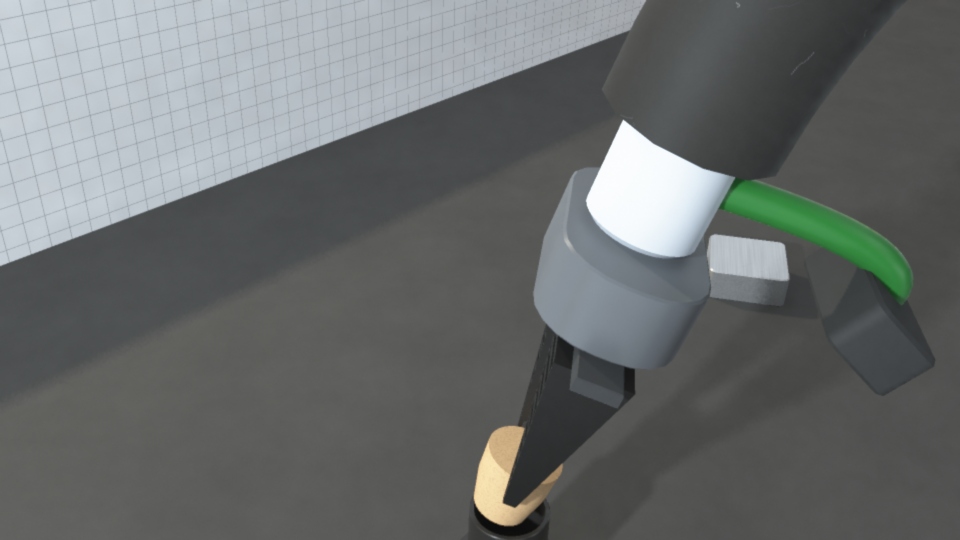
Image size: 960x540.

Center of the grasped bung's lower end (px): [500, 503]
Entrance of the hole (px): [509, 509]
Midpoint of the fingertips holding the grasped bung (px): [514, 471]
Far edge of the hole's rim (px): [511, 483]
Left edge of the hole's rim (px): [473, 506]
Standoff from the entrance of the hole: 5.7 mm
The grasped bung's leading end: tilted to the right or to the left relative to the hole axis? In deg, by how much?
18° left
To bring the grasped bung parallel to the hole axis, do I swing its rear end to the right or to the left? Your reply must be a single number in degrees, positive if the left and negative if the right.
18
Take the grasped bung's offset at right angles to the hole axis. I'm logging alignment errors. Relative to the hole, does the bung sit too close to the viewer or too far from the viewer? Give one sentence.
It sits too close to the viewer.
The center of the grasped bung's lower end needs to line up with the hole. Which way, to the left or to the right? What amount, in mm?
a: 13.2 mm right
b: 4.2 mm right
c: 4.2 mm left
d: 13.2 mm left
b
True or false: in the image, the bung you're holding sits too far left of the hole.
True
